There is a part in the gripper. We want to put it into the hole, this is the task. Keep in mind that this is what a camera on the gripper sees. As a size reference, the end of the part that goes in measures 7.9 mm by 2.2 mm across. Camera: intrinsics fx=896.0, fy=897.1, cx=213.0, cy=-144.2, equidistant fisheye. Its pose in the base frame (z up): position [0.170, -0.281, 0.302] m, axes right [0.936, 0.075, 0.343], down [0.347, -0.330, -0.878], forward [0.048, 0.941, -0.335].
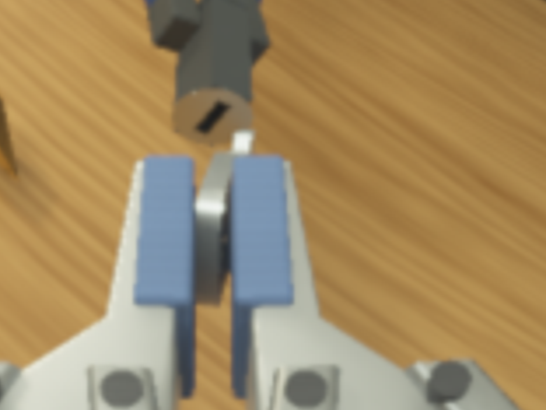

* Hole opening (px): (212, 117)
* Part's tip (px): (248, 135)
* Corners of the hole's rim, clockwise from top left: (217, 99), (232, 105), (206, 135), (192, 129)
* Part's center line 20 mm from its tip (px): (231, 187)
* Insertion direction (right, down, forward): [0.00, -0.48, 0.88]
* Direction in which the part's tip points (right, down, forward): [0.17, -0.10, 0.98]
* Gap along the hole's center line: 1.8 mm
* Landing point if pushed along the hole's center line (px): (247, 128)
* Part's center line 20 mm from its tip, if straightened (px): (251, 227)
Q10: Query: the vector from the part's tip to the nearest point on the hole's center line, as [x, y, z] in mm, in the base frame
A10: [-6.6, -0.9, 0.4]
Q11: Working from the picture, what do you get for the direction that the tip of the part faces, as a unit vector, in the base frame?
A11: [0.17, 0.97, -0.18]
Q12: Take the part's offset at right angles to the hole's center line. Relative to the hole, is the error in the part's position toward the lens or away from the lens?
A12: Away from the lens
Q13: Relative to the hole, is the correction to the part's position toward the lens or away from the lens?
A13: Toward the lens
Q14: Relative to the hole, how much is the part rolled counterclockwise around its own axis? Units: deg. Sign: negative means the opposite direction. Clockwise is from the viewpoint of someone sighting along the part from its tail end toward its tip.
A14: 30
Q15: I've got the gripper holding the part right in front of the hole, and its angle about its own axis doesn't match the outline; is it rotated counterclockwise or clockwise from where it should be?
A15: It's rotated 30° counterclockwise from where it should be.
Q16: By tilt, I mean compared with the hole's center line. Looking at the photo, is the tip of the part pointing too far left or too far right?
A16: It's pointing too far right.
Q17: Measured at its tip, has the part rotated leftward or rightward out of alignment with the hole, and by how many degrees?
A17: Rightward, 9°
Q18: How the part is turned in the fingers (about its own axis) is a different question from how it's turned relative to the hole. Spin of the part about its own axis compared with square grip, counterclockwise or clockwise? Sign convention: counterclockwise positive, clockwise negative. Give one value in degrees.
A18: -2
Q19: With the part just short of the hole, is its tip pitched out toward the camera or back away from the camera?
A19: Back away from the camera
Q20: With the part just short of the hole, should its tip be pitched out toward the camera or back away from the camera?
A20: Out toward the camera
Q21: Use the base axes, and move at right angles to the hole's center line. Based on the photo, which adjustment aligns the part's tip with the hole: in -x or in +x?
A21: -x
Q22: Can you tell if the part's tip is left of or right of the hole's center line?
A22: Right
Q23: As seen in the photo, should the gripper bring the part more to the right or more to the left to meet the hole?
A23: It should bring it more to the left.
